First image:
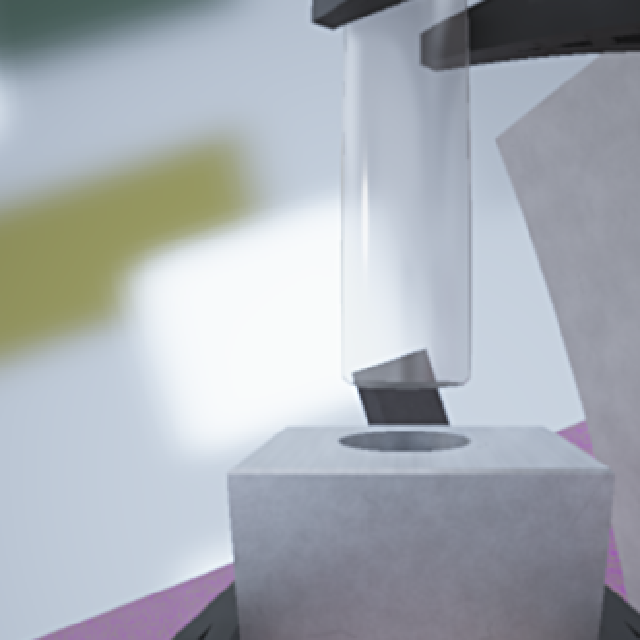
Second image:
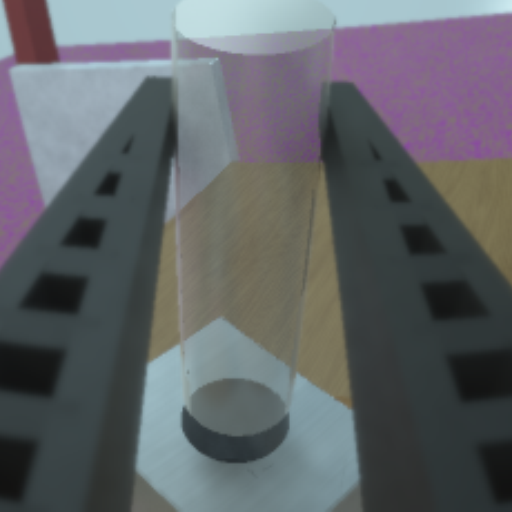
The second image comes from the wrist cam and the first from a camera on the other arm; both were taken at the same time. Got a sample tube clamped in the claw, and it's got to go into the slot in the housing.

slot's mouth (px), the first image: (405, 440)
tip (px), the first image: (406, 383)
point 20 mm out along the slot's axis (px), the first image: (405, 310)
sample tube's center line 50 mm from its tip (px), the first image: (406, 74)
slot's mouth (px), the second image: (235, 419)
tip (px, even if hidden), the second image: (237, 394)
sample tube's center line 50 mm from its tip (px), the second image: (246, 189)
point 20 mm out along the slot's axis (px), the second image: (238, 358)
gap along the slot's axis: 9 mm
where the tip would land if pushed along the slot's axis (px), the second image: (236, 419)
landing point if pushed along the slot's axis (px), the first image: (406, 440)
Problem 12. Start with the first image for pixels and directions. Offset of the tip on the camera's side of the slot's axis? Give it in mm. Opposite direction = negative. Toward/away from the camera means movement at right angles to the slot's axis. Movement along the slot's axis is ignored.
0
